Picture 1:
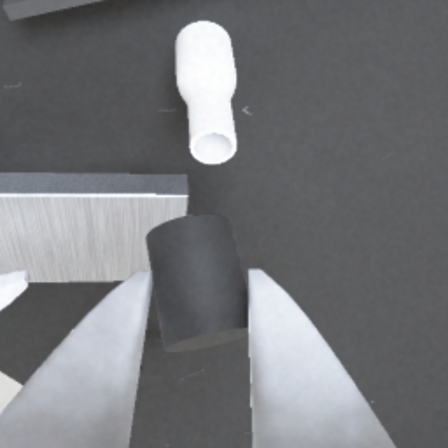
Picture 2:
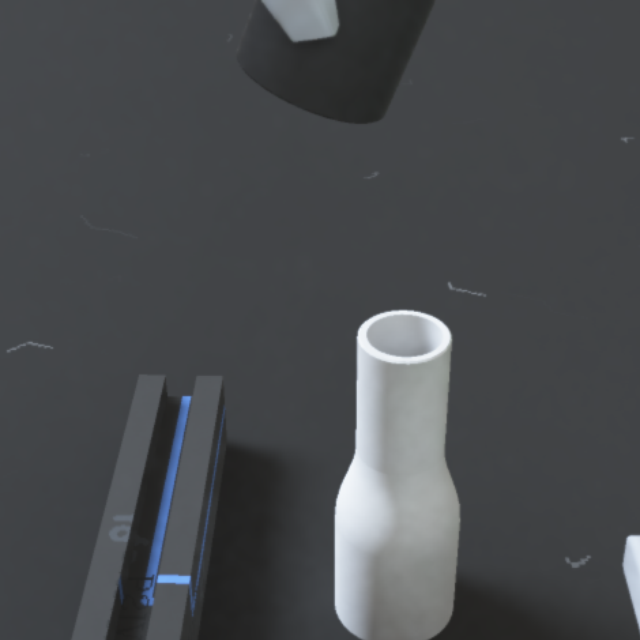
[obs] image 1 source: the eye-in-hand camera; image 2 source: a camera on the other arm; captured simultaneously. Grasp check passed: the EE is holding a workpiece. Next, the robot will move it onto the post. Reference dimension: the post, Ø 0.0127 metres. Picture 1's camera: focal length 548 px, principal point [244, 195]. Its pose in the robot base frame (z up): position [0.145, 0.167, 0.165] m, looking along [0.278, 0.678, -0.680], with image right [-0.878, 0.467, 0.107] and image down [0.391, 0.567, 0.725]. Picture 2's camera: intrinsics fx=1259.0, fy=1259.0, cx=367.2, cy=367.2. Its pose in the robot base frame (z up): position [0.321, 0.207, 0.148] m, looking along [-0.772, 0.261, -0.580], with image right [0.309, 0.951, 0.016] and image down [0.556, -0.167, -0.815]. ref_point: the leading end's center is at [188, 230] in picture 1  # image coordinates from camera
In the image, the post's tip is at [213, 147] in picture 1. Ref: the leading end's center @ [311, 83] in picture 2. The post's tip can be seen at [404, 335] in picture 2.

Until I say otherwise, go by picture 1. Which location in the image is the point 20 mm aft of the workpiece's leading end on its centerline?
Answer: [207, 324]

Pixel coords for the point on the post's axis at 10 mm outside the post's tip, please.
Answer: [216, 172]

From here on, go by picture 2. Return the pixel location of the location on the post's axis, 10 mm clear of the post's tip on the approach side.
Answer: [407, 271]

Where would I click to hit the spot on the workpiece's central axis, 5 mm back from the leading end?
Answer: [327, 44]

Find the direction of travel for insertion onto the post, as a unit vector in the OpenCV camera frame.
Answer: [-0.02, 0.81, 0.58]

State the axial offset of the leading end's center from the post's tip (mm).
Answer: 37.9 mm

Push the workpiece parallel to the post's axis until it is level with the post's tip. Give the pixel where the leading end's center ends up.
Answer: [314, 356]

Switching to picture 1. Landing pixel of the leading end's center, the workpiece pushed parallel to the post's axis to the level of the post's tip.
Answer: [183, 117]

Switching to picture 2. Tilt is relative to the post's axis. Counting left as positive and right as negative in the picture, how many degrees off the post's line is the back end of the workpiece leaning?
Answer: -22°

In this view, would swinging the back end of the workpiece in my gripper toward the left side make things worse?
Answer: No

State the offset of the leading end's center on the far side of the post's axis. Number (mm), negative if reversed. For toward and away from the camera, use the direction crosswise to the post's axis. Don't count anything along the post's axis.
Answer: -5.4

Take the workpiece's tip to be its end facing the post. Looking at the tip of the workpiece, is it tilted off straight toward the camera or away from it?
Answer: Toward

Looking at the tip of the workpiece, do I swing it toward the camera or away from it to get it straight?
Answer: Away
